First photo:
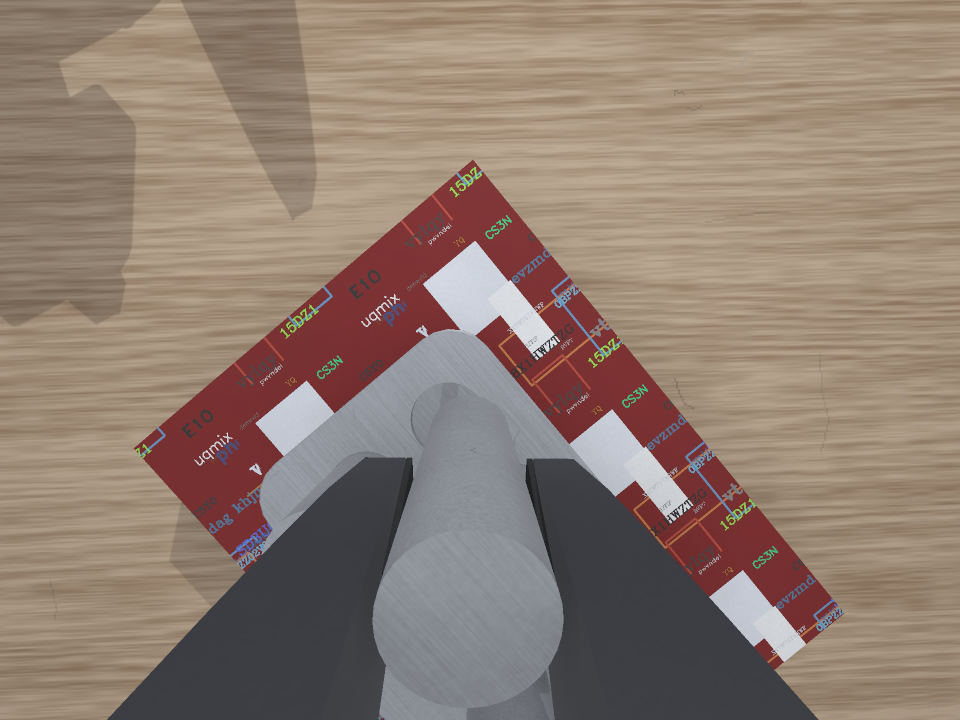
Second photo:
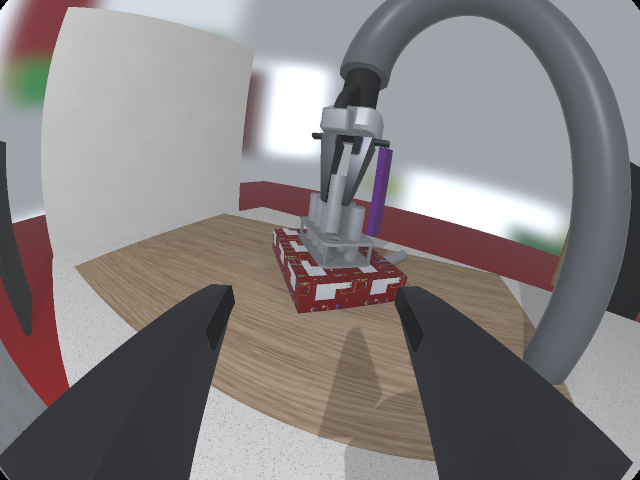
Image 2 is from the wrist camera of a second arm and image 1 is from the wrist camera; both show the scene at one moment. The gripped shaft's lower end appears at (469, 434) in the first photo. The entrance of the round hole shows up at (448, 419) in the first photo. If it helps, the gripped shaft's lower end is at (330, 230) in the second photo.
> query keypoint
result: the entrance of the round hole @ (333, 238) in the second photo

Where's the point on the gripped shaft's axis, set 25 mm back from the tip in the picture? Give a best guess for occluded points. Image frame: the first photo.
(469, 469)
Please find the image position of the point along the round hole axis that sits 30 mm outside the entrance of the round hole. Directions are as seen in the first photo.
(441, 447)
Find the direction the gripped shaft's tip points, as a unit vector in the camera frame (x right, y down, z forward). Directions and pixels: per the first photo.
[-0.02, -0.12, 0.99]
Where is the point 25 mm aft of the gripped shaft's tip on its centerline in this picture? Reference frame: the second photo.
(333, 211)
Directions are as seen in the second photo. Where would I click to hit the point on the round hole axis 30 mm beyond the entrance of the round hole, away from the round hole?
(336, 214)
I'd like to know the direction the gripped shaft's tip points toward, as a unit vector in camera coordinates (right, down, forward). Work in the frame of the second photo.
[-0.13, 0.95, 0.28]
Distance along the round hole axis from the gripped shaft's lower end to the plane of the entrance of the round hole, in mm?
7.8 mm
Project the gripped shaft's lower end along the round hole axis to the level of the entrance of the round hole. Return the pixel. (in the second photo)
(330, 236)
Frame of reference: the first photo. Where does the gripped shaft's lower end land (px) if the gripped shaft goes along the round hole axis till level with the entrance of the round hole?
(469, 428)
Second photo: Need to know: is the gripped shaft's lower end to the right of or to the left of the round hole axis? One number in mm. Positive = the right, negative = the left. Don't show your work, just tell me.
-4.6
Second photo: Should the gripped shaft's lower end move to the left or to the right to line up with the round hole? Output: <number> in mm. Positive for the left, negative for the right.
-4.6
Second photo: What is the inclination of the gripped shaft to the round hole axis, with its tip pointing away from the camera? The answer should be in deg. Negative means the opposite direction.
-3
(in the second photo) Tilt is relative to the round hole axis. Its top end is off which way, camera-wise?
Away from the camera.
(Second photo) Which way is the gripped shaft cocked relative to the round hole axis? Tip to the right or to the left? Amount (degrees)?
1° left
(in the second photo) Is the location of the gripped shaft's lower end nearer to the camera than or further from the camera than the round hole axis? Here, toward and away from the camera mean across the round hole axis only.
Further
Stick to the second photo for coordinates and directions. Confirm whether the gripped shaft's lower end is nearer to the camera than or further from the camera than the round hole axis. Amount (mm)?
3.5 mm further
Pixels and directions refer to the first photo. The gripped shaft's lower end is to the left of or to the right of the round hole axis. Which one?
Right
